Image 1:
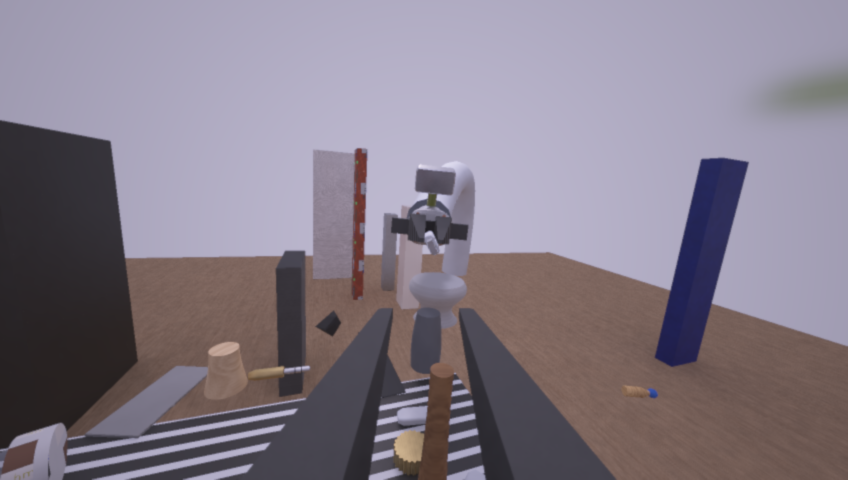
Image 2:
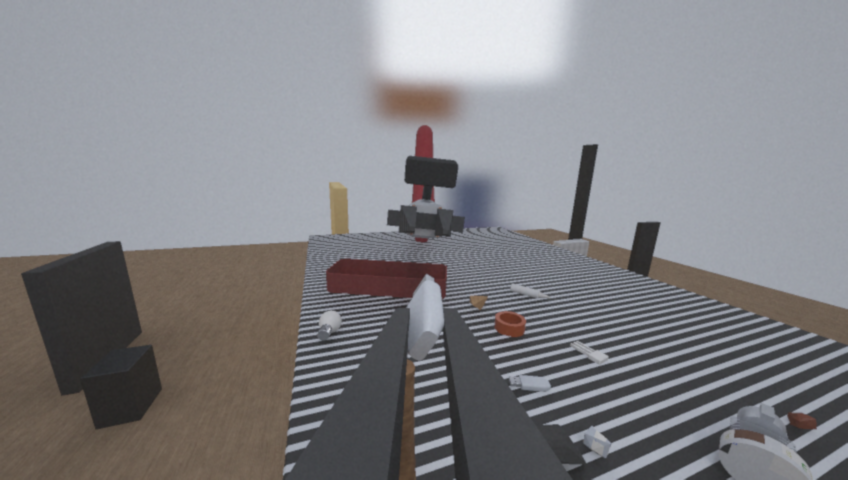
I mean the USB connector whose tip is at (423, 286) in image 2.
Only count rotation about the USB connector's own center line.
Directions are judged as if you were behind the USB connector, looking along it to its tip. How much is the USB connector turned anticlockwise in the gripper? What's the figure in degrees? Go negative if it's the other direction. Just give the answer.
-32
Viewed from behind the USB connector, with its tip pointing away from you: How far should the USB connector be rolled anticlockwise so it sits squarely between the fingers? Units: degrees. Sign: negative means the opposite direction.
32
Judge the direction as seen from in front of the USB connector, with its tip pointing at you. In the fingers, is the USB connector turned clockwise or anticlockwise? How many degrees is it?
32° anticlockwise
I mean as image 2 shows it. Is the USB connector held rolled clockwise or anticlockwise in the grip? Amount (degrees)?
32° clockwise
